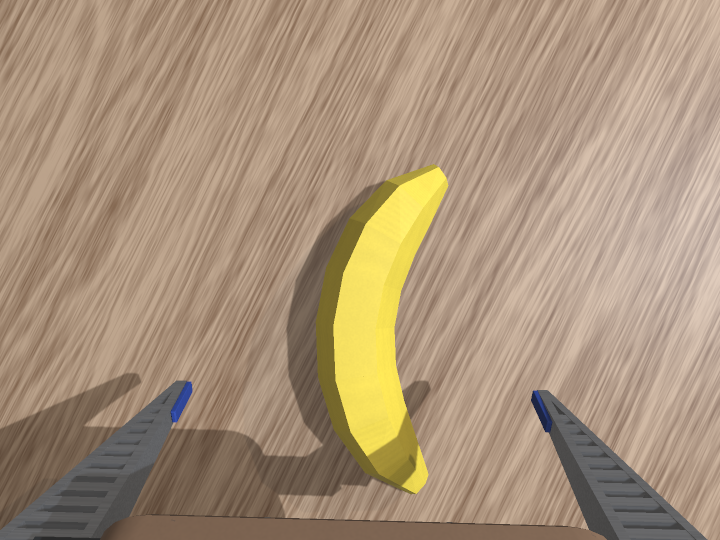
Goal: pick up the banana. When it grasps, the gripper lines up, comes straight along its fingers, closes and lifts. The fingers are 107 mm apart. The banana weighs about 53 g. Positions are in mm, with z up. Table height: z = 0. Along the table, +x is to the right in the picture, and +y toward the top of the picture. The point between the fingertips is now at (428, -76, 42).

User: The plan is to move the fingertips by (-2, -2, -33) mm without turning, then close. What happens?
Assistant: It's held firmly, and lifts cleanly.
